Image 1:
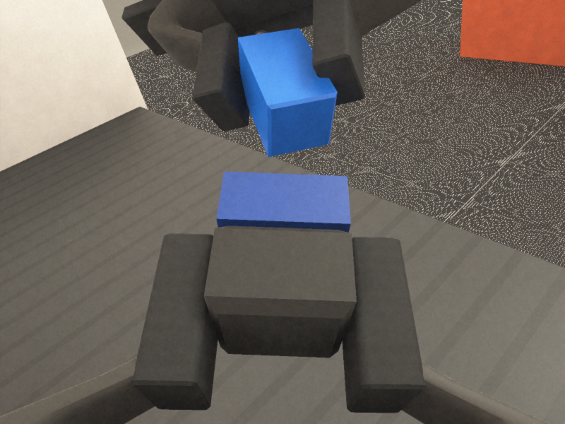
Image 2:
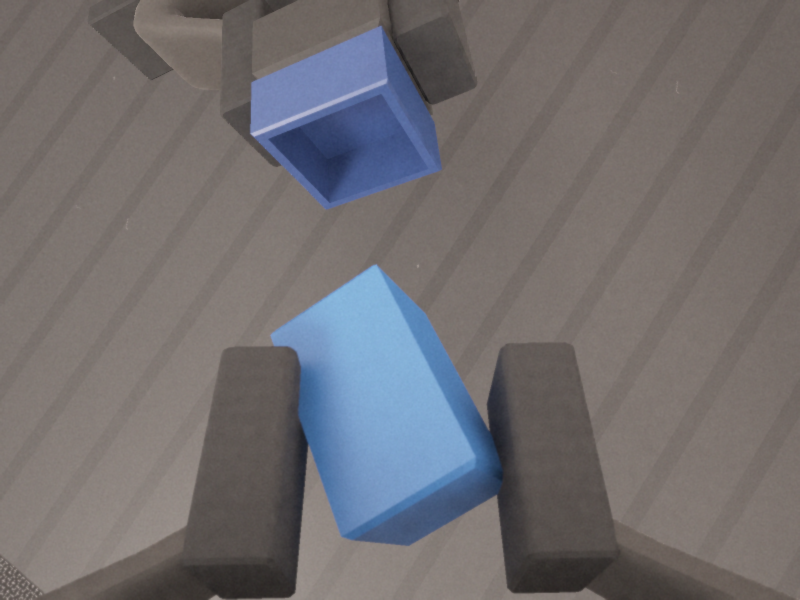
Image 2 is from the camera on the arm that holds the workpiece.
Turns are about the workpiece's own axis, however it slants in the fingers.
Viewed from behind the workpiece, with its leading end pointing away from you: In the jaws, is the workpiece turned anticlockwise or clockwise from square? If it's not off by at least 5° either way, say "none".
Anticlockwise

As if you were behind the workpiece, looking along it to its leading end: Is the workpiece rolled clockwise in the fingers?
No

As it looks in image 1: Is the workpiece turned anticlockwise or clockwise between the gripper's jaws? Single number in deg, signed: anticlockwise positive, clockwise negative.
-25.6
